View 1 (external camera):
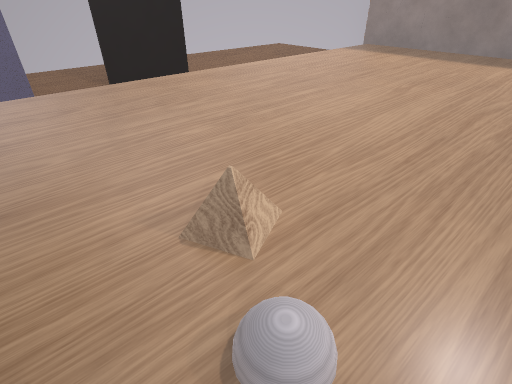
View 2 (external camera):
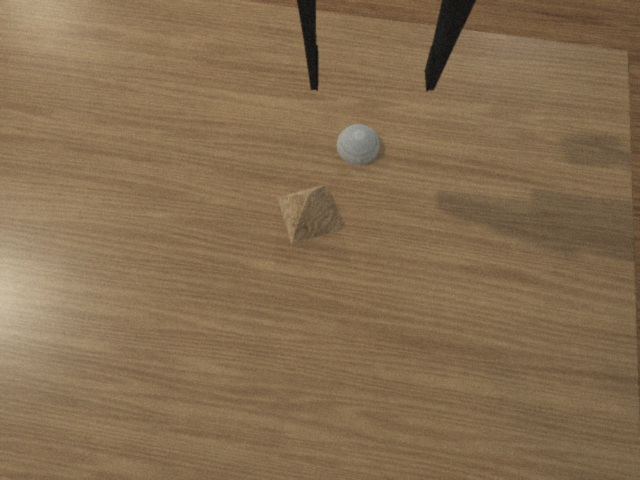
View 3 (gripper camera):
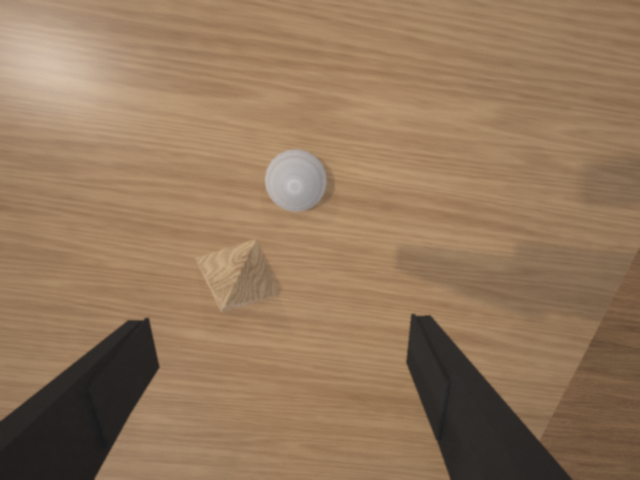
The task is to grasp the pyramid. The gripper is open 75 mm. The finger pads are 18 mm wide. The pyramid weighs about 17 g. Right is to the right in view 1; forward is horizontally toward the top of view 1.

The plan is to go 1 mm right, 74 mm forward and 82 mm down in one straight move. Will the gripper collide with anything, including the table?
No
